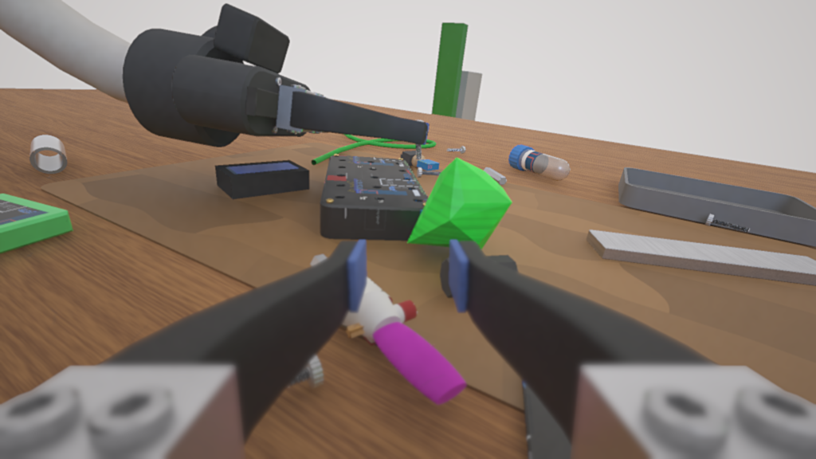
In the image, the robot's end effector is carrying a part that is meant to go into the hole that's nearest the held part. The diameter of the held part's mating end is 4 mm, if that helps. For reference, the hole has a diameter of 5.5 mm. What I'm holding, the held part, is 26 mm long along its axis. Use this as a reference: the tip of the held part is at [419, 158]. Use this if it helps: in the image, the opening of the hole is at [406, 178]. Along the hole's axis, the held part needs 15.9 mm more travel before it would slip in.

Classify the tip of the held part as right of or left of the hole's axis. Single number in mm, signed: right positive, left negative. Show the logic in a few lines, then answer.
Bottom at [419, 158], hole at [406, 178]
Gap along the axis ≈ 15.9 mm
Pushed straight in, it lands at [416, 180]
Its miss has a component of 10.0 px right
Scale that way ≈ 1.37 px/mm
Offset = 10.0 / 1.37 = 7.3 mm
Answer: 7.3
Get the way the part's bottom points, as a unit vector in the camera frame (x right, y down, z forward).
[0.07, 0.78, 0.62]
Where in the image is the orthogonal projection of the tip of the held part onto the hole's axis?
[408, 157]
